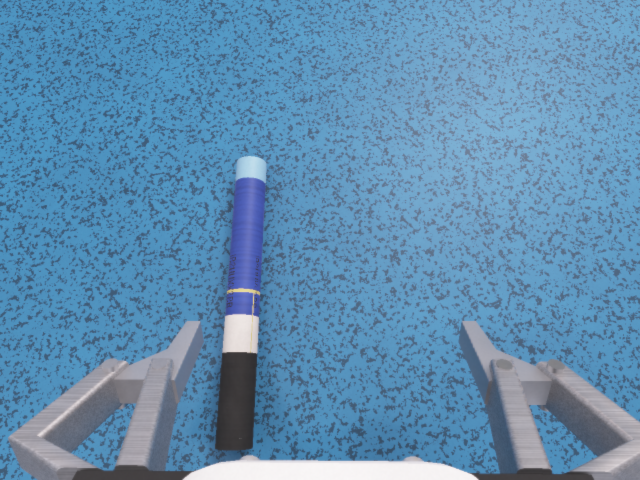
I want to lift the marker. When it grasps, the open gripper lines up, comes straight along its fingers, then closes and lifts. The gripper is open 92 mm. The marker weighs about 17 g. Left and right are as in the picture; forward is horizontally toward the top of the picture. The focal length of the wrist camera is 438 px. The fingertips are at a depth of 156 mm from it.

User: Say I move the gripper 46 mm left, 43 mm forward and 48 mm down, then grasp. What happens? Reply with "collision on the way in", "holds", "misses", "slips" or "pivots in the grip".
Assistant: holds

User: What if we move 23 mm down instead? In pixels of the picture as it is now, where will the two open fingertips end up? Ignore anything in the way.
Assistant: (217, 339) and (444, 339)

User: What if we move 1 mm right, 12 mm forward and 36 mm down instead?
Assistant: (229, 316) and (436, 316)

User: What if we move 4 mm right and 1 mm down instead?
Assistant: (212, 331) and (469, 331)

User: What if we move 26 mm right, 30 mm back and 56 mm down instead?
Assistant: (287, 415) and (490, 416)

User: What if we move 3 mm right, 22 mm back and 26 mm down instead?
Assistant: (223, 396) and (455, 397)

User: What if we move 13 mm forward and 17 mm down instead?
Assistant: (216, 305) and (444, 304)

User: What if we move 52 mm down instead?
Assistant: (232, 347) and (428, 347)

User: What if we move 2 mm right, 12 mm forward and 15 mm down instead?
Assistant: (220, 305) and (451, 305)
